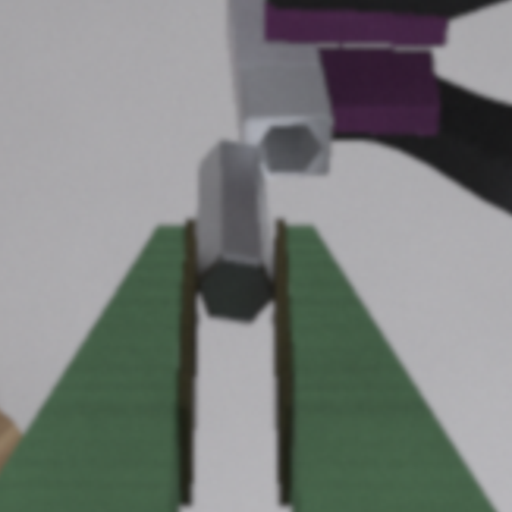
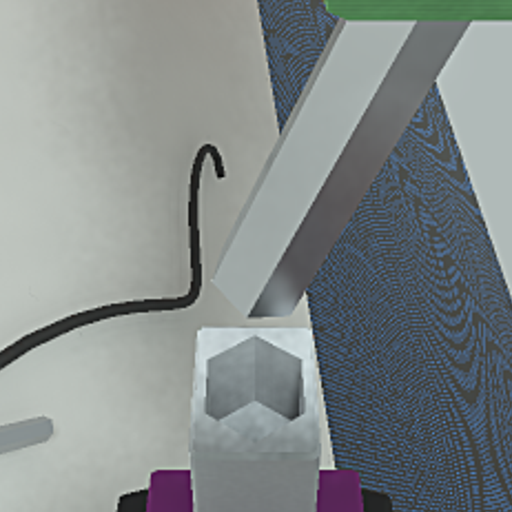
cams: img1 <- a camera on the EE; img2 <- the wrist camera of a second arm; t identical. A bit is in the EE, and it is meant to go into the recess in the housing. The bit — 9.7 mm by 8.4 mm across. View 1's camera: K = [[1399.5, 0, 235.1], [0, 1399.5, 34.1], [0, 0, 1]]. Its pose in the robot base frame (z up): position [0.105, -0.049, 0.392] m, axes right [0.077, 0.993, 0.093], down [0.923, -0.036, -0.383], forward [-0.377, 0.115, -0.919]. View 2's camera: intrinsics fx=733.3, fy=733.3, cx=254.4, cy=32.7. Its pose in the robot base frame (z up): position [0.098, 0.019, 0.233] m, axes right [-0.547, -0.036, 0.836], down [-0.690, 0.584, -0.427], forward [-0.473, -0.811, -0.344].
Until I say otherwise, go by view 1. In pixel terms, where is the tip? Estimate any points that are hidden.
[231, 167]

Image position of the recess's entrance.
[287, 149]

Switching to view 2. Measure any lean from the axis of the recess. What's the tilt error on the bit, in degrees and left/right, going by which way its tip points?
21° left

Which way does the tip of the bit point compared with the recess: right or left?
Left

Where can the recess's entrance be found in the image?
[254, 385]

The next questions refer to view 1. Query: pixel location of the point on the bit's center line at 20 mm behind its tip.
[233, 216]

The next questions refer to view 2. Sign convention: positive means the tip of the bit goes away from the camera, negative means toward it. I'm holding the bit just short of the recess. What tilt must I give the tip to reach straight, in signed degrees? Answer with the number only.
3

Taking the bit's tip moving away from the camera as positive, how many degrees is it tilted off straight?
-3°

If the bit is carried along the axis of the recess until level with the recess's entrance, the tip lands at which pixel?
[253, 306]

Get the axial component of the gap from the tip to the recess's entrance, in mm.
3.5

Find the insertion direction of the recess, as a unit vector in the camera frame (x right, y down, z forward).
[0.00, 0.83, 0.55]

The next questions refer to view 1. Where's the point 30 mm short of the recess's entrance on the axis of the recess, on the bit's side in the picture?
[312, 293]

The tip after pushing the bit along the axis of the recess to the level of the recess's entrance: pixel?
[229, 152]

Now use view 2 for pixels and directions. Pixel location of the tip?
[253, 284]

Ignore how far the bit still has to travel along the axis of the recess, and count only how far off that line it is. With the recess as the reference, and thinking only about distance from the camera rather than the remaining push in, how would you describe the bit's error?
Further from the camera than the target

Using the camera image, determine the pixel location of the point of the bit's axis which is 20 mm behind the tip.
[335, 138]

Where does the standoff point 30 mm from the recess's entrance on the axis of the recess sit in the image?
[254, 145]

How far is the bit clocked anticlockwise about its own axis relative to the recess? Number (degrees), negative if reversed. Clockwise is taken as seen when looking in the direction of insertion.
-11

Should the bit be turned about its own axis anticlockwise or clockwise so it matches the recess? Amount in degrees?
11 degrees anticlockwise

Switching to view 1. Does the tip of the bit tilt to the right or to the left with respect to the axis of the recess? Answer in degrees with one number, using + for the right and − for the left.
1

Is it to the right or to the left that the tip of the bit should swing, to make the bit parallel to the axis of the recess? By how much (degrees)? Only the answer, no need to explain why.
1 degree left
